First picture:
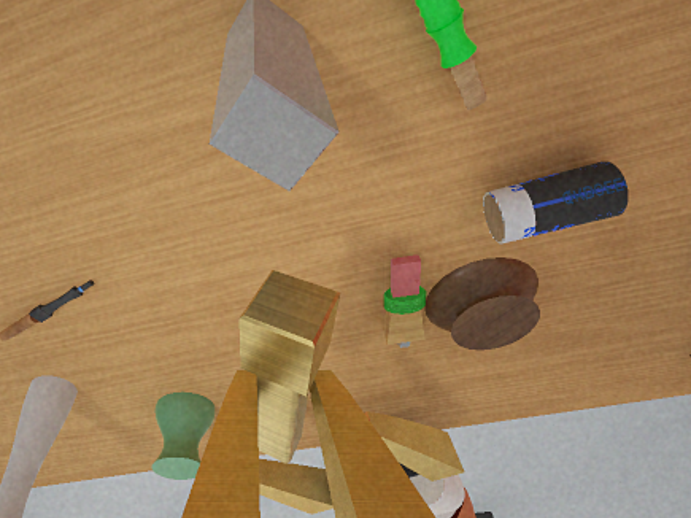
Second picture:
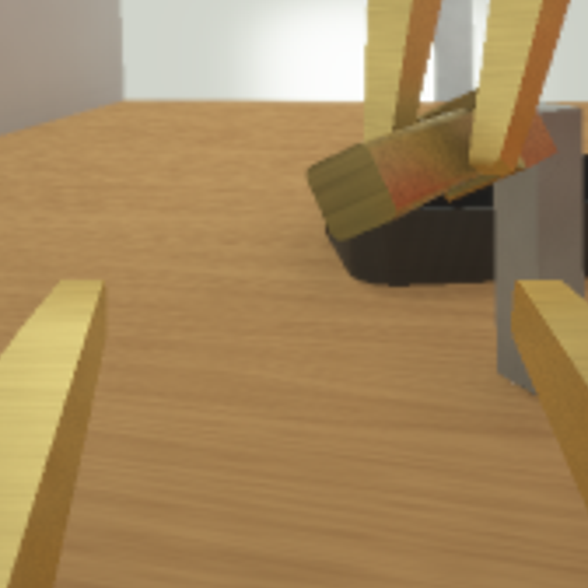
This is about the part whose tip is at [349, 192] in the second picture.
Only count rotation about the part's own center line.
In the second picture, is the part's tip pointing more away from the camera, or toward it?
Toward
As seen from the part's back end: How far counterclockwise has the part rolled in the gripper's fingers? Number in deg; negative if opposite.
-27
